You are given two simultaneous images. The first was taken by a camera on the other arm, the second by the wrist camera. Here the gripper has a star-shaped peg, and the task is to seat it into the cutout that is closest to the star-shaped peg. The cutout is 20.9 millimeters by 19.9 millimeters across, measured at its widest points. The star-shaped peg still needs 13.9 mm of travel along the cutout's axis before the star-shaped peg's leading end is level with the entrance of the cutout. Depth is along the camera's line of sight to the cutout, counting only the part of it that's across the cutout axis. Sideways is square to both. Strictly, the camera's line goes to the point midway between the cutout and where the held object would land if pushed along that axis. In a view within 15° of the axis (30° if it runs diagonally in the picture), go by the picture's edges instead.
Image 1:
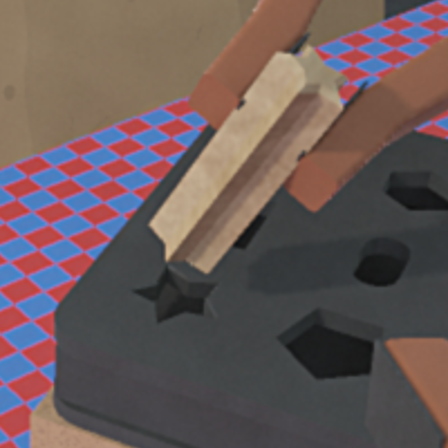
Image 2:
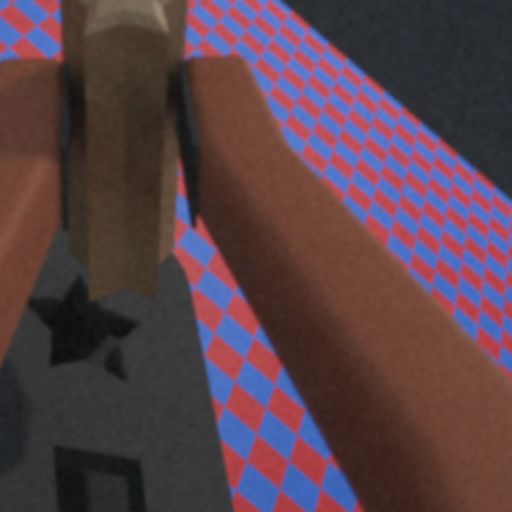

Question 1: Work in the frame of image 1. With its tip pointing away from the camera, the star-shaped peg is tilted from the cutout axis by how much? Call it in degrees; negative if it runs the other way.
8
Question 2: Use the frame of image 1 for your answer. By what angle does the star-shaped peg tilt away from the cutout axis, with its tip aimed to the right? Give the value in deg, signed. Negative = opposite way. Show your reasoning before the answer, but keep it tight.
Tip at x=181, y=246
50 mm back along its center line: x=306, y=86
If it were straight, that would be at x=199, y=37
The difference has a component of 110.1 px to the right
At about 5.18 px/mm, that's 110.1 / 5.18 = 21.3 mm
Its tail end leans asin(21.3 / 50) = 25° that way, so its tip points to the left
Answer: -25
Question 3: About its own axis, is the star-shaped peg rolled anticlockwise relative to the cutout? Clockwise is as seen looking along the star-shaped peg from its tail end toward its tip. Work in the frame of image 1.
No
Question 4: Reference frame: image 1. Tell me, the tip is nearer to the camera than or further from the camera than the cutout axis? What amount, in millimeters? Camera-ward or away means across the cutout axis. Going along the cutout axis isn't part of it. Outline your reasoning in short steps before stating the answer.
Image 1: tip at x=181, y=246, cutout at x=178, y=294
Image 2: tip at x=121, y=268, cutout at x=84, y=327
Let g be the gap along the axis, d the offset away from image 1's camera, and s the offset to the right in image 1
s ≈ -0.4 mm
In image 1 it looks 10.5 mm out along the axis: 0.79 g + 0.61 d = 10.5
In image 2 it looks 10.7 mm out along the axis: 0.73 g - 0.42 d - 0.54 s = 10.7
Solving: g = 13.9 mm, d = -0.8 mm
Answer: 0.8 mm nearer
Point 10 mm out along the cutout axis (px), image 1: x=181, y=258
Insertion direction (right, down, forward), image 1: [-0.04, 0.74, 0.67]
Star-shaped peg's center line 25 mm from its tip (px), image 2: x=123, y=156
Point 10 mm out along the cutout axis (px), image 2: x=111, y=289
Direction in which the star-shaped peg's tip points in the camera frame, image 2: [-0.05, 0.75, 0.67]
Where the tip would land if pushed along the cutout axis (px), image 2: x=83, y=322
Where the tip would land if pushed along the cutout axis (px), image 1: x=176, y=296
